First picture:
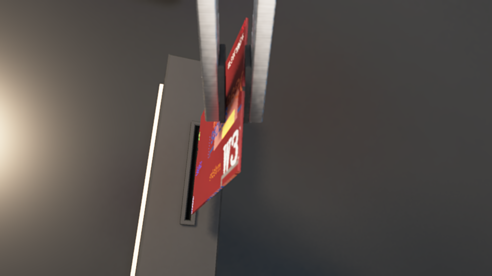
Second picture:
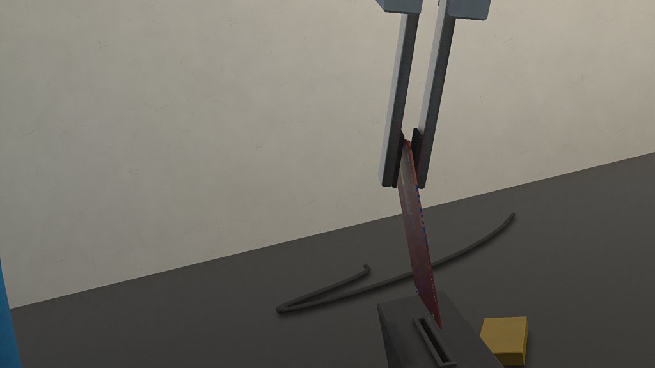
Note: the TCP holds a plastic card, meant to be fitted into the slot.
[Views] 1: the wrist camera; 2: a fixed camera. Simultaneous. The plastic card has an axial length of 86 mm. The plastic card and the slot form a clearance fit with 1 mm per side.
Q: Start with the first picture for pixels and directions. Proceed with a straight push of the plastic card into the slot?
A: Yes. It's lined up and straight, so push it straight in.
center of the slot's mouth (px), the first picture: (193, 170)
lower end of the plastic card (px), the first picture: (197, 163)
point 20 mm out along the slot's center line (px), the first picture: (199, 160)
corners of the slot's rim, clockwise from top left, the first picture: (195, 124), (200, 125), (190, 220), (185, 219)
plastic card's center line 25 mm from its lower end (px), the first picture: (206, 148)
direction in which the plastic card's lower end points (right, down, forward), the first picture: [-0.29, 0.34, 0.89]
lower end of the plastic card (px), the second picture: (427, 308)
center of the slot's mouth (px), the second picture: (432, 337)
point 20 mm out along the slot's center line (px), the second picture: (425, 299)
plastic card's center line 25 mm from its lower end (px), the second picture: (419, 259)
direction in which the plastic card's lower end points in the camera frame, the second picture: [0.19, 0.97, 0.16]
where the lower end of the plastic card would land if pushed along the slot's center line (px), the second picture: (433, 337)
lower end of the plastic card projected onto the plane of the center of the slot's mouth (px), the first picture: (192, 170)
